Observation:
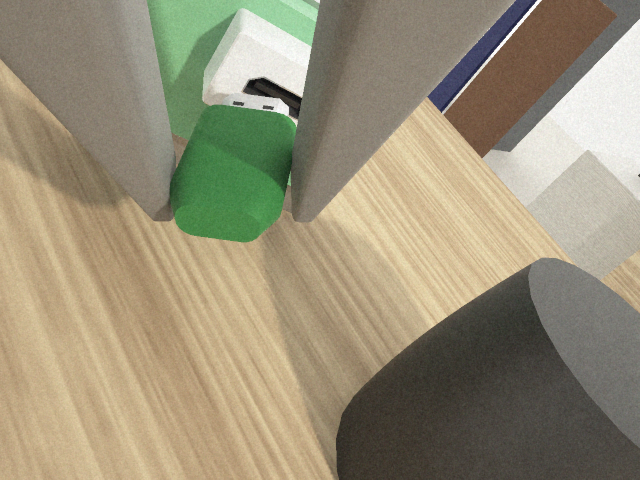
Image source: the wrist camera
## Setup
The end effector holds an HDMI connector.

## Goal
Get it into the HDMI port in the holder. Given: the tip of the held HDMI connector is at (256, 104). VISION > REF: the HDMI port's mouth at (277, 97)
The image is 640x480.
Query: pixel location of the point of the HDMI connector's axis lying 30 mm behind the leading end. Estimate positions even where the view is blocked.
(227, 192)
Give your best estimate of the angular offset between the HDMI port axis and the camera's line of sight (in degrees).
29 degrees
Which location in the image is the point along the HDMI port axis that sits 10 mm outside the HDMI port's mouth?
(280, 121)
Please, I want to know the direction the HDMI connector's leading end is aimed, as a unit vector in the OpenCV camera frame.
[0.09, -0.68, 0.72]
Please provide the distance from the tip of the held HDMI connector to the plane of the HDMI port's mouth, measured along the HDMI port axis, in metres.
0.0051 m
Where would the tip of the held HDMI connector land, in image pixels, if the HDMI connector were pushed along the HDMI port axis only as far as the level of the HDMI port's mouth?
(255, 92)
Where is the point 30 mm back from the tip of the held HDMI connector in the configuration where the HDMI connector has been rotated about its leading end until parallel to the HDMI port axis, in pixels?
(261, 191)
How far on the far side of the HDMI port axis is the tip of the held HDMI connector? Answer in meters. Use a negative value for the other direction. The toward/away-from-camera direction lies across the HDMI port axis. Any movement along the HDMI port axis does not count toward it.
-0.0015
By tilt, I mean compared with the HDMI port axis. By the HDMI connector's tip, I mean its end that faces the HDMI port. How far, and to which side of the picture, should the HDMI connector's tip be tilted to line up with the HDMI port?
12° to the left
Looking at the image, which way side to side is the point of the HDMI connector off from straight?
Right
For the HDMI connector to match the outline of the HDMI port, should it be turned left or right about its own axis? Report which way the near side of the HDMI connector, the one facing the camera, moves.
Right
